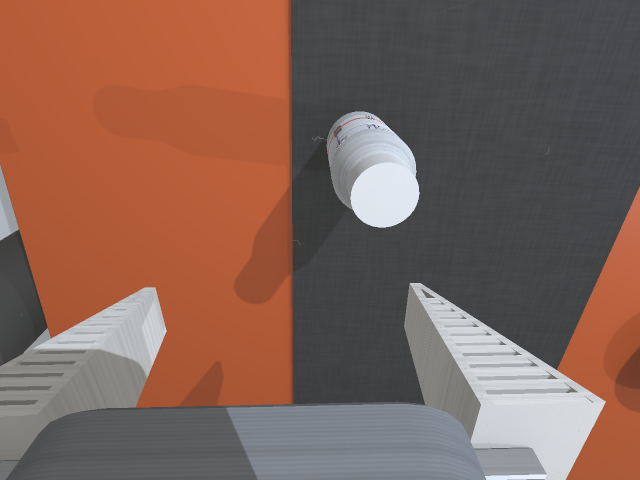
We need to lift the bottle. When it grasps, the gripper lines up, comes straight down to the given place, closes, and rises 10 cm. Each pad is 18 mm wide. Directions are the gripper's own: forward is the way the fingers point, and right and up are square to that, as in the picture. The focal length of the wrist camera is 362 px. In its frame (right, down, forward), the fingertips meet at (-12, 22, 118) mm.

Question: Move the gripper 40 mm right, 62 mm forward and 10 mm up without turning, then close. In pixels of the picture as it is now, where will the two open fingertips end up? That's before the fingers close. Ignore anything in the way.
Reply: (293, 207) and (463, 205)

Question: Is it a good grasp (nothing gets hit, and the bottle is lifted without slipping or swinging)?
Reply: Yes.
